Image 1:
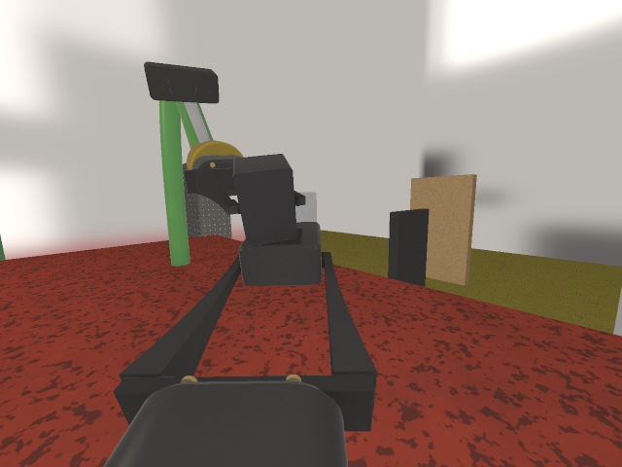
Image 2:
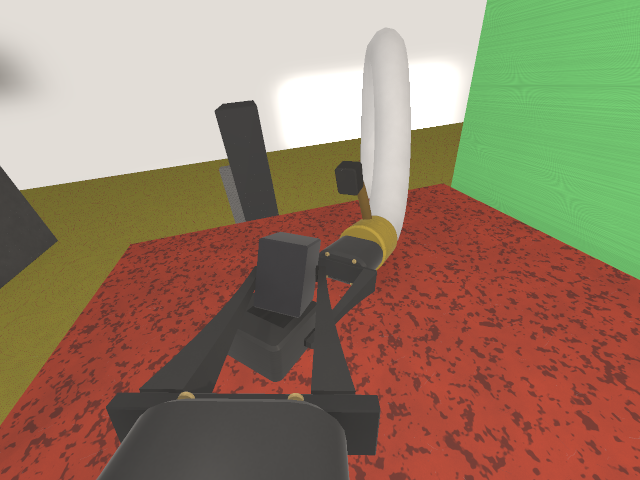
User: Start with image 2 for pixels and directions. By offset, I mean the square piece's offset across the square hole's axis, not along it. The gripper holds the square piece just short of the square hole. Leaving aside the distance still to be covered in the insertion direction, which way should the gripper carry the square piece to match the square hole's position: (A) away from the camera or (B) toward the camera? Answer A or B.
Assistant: A
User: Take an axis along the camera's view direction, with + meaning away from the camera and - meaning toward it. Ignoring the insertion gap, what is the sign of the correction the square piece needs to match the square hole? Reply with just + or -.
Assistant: +
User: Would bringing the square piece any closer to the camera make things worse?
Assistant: Yes
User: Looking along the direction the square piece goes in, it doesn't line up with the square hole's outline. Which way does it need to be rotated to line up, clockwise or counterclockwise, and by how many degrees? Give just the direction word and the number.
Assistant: clockwise 15
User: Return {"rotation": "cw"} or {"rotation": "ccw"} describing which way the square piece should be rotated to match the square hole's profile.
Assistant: {"rotation": "cw"}
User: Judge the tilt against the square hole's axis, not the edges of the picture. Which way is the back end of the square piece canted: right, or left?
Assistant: It's canted right.
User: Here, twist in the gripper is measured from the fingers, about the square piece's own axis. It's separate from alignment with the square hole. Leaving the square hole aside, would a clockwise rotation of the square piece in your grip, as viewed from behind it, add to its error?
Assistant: Yes
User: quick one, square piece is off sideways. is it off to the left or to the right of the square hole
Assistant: to the right
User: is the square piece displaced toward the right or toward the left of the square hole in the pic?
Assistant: toward the right
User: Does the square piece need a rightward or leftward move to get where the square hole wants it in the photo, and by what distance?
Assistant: Leftward, 4.6 mm
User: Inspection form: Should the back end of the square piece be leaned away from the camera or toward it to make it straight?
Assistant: The back end should be leaned 11° toward the camera.
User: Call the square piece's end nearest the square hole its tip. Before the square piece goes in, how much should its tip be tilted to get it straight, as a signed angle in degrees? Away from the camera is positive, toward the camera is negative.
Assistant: +11°
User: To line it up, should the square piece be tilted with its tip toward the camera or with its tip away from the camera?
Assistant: Tilt it 11° with its tip away from the camera.
